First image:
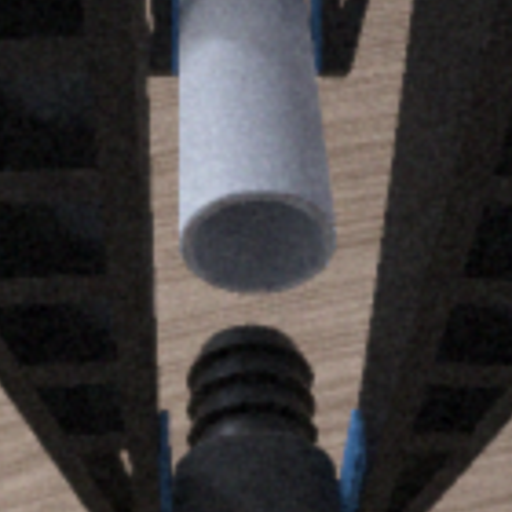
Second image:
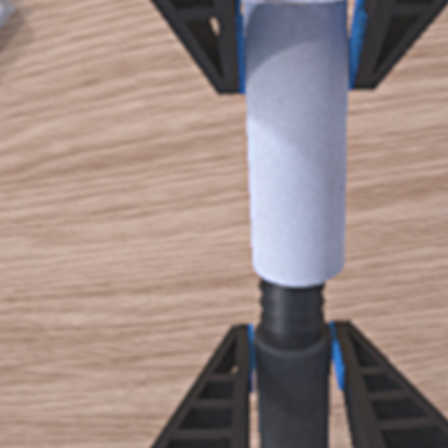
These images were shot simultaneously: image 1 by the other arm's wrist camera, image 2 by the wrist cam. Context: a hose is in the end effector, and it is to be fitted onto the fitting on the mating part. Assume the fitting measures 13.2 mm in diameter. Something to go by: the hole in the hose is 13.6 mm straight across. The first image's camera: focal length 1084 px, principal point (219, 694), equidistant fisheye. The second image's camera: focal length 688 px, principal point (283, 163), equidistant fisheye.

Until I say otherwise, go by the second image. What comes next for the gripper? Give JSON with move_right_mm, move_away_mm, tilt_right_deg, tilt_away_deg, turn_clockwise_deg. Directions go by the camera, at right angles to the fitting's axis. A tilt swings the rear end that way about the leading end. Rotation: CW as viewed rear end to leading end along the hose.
{"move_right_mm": -1.3, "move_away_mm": 9.3, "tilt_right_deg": 0, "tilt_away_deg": 0, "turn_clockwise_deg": 0}
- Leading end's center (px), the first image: (258, 246)
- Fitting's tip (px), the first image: (248, 354)
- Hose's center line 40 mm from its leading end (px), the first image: (243, 23)
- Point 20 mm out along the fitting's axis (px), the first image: (242, 220)
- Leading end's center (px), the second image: (298, 262)
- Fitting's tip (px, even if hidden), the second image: (291, 269)
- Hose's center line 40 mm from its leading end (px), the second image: (296, 37)
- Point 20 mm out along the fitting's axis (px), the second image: (290, 174)
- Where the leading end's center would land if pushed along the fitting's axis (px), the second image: (299, 295)
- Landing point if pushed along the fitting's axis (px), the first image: (261, 297)
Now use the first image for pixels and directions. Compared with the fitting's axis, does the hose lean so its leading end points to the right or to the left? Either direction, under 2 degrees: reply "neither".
neither
